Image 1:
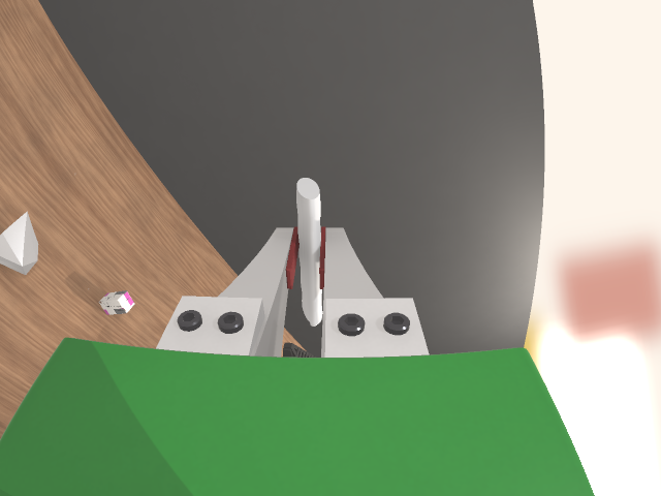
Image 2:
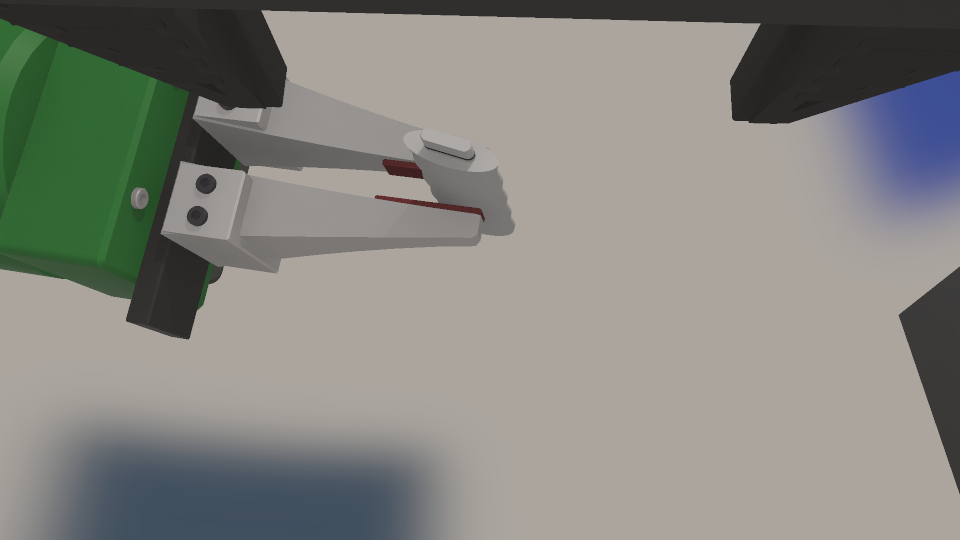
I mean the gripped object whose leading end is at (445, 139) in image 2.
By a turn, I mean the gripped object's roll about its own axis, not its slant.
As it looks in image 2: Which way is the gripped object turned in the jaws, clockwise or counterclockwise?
Clockwise
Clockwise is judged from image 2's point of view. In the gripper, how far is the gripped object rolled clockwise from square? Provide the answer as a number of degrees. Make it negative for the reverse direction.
10
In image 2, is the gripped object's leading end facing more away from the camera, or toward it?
Toward
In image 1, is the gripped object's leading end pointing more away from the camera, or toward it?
Away
